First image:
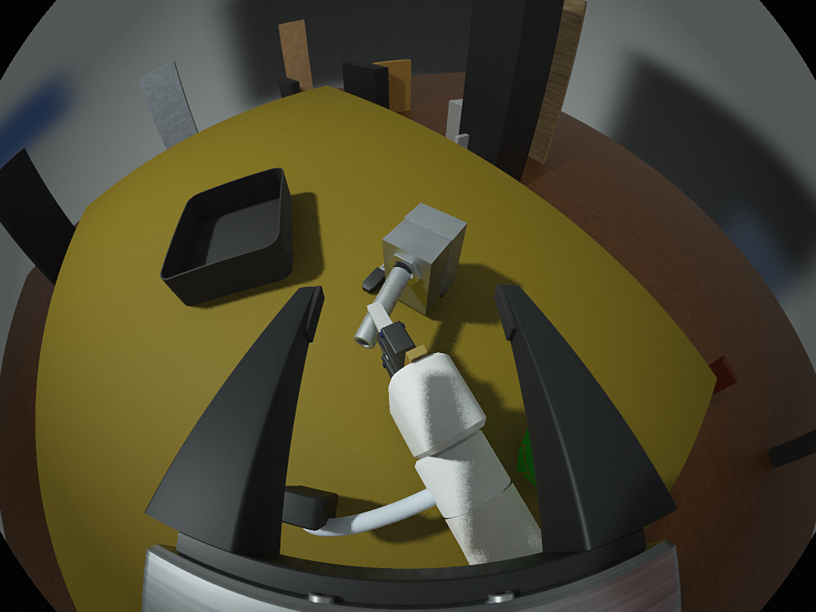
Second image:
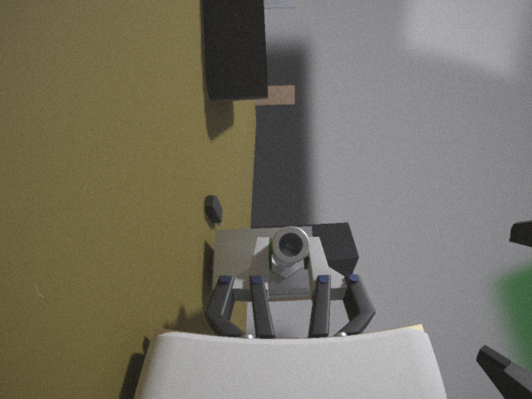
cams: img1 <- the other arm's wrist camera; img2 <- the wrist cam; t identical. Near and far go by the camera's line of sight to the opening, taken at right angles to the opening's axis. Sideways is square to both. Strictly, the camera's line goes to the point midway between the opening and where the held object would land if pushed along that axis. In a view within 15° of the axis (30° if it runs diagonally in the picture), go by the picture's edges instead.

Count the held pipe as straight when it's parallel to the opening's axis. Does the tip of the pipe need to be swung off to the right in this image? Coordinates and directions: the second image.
Yes.

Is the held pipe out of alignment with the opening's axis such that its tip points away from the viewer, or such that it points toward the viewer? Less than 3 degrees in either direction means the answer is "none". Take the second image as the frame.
away

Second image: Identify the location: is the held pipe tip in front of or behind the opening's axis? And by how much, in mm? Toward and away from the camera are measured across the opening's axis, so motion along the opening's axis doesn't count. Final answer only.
in front, 1 mm
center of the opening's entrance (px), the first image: (402, 270)
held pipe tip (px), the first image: (400, 274)
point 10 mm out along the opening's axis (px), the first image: (396, 277)
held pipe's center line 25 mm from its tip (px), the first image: (389, 294)
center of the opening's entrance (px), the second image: (284, 254)
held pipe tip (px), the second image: (284, 254)
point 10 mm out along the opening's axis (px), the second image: (284, 251)
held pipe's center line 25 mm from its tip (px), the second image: (285, 252)
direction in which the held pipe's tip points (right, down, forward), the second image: [0.03, 0.28, 0.96]
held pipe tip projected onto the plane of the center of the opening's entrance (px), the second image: (284, 255)
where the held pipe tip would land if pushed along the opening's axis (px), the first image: (403, 271)

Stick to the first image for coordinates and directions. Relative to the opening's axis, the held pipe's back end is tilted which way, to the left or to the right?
right

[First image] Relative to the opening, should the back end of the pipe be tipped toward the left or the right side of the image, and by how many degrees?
Toward the left side, 10.8 degrees
